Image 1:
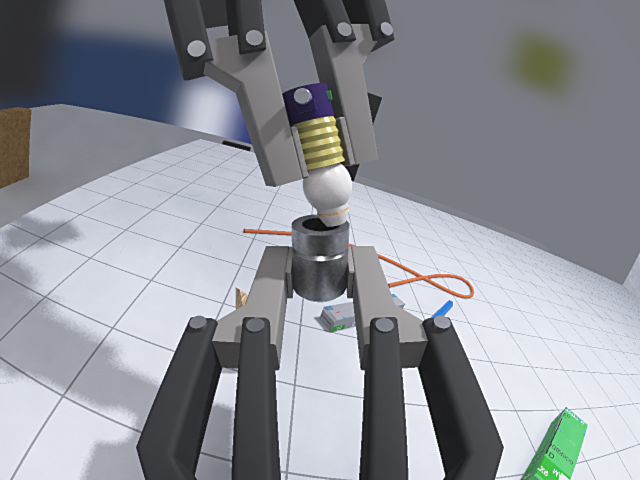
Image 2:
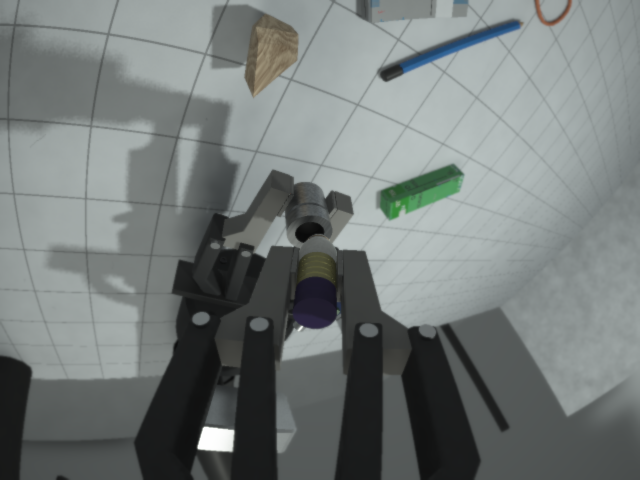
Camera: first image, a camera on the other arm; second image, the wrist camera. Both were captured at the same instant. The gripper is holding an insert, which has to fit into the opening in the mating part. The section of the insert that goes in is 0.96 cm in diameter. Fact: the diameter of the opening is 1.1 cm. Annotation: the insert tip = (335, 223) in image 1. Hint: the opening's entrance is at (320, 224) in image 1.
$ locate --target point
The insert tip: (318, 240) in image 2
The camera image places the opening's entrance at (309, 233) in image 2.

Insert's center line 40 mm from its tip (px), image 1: (305, 92)
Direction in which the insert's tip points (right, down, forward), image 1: [0.23, 0.93, 0.29]
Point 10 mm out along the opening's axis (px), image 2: (312, 251)
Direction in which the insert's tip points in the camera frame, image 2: [0.03, -0.53, 0.85]
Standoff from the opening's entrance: 1.0 mm
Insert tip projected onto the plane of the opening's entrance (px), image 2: (318, 238)
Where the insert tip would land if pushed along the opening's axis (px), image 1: (335, 226)

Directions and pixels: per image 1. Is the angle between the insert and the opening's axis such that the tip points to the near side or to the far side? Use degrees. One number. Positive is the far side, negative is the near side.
-7

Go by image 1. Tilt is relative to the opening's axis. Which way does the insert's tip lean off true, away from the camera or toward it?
Toward

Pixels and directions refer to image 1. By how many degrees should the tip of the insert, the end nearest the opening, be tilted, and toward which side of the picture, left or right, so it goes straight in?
14° to the left

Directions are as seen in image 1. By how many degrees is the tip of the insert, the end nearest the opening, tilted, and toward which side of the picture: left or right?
14° to the right

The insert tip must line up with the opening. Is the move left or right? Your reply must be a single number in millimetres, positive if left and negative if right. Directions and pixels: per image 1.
4.7

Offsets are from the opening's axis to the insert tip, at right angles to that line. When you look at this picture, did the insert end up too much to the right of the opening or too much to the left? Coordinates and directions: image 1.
right

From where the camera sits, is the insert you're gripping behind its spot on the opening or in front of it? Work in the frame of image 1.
In front

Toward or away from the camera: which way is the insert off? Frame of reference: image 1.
Toward the camera

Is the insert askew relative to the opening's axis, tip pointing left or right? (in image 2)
Right

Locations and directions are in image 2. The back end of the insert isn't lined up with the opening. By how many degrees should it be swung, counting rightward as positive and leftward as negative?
+8°
